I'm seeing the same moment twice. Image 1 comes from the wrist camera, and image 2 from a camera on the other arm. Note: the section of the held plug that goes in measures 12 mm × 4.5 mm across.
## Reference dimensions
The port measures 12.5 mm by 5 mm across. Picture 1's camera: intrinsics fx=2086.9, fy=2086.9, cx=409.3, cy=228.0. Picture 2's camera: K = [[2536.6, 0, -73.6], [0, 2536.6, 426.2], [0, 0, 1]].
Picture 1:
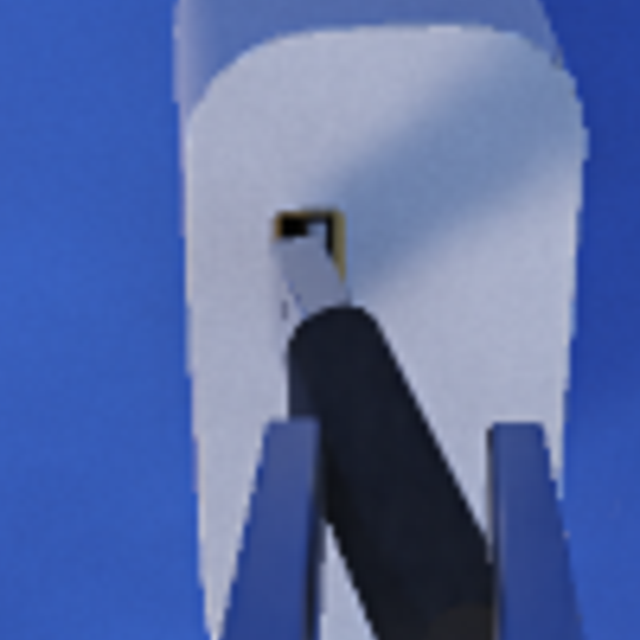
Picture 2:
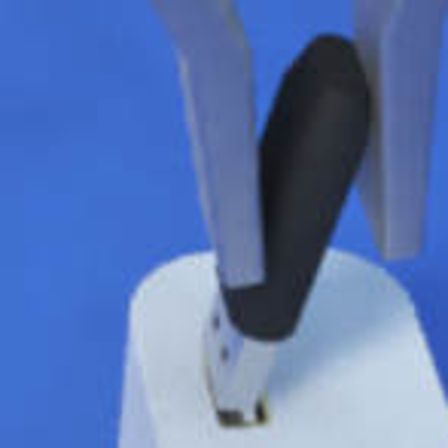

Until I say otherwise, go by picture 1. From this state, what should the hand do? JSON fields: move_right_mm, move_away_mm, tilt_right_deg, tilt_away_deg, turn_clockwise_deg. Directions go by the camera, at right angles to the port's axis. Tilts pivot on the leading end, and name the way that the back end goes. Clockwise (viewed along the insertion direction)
{"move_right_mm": 1.4, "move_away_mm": -0.1, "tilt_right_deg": -10, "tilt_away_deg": -3, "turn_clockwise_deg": 0}
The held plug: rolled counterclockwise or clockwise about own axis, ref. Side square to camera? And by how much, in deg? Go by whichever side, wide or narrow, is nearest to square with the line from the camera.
clockwise, 19°
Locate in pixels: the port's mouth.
(309, 275)
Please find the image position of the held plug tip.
(295, 293)
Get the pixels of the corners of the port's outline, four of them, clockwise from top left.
(279, 217), (337, 214), (337, 332), (282, 335)
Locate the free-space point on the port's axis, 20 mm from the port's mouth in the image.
(331, 413)
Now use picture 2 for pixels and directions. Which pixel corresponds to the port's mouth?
(235, 386)
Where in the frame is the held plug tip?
(226, 374)
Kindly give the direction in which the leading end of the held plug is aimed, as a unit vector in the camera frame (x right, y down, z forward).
[-0.18, 0.69, 0.70]
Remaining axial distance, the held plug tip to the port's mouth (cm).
0.22 cm
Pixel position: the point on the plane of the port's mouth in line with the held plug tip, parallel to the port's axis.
(224, 388)
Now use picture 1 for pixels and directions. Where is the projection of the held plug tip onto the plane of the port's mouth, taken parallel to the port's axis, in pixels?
(293, 279)
